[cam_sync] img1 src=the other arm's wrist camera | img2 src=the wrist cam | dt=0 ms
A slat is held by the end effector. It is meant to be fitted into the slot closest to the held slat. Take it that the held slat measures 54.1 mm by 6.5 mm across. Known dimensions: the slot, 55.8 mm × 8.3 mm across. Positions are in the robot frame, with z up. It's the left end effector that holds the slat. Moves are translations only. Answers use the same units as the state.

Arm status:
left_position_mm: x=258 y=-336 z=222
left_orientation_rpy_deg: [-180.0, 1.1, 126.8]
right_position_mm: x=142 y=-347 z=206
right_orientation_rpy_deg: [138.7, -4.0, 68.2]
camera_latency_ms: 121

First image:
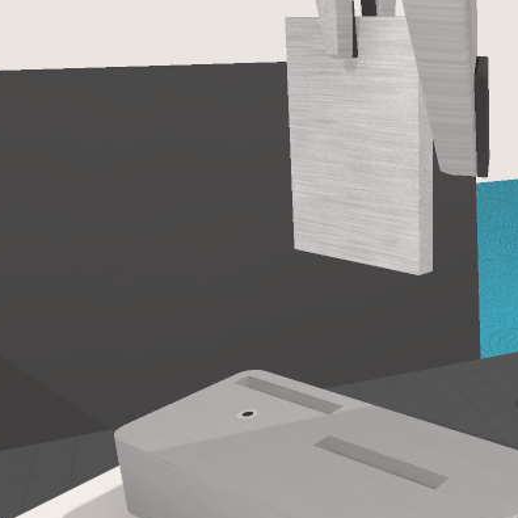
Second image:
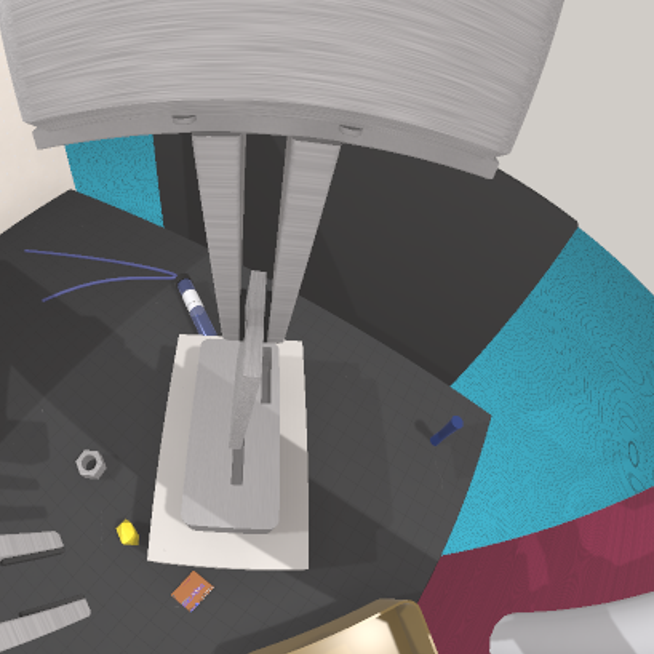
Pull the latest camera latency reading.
121 ms
